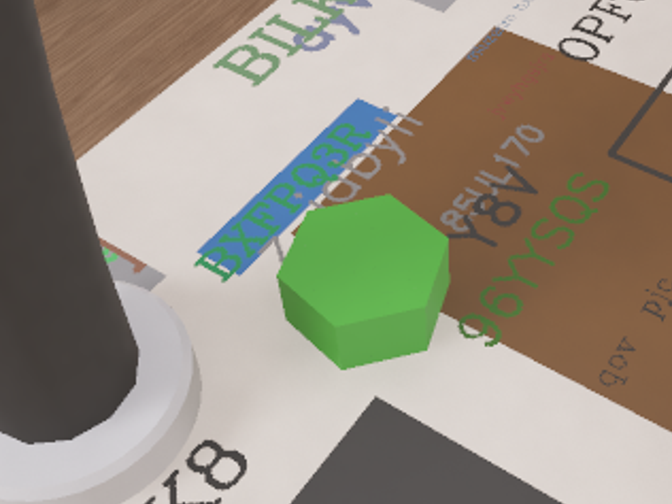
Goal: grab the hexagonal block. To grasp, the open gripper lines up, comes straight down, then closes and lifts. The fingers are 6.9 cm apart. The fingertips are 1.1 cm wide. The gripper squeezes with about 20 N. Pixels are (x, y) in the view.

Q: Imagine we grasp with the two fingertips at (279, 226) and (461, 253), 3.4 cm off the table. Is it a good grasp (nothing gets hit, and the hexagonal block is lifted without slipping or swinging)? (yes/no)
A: no
